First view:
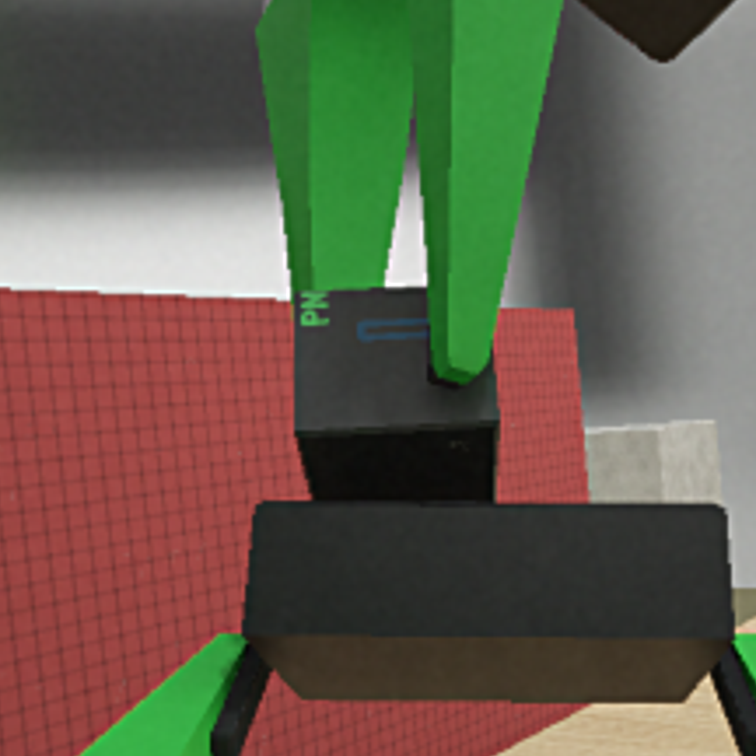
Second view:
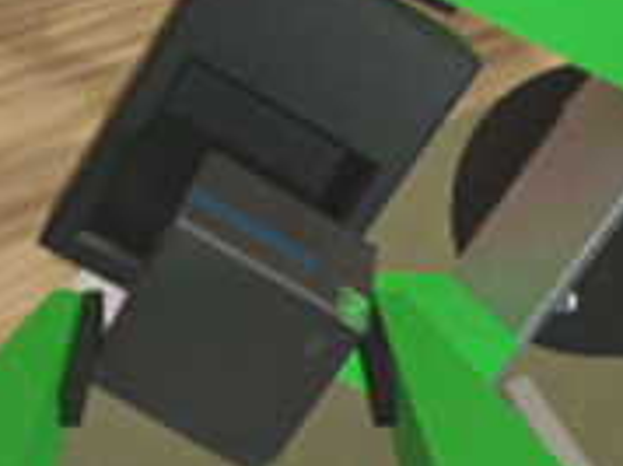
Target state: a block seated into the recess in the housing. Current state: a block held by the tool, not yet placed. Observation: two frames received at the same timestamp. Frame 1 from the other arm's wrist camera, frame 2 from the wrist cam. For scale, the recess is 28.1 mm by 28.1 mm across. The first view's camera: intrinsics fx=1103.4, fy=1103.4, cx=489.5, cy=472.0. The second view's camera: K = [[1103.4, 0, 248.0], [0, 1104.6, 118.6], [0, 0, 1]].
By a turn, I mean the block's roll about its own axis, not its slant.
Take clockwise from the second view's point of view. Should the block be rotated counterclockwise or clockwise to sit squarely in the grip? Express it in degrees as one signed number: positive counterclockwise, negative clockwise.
29
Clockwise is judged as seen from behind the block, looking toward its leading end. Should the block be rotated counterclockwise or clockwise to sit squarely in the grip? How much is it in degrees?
Counterclockwise, 29°
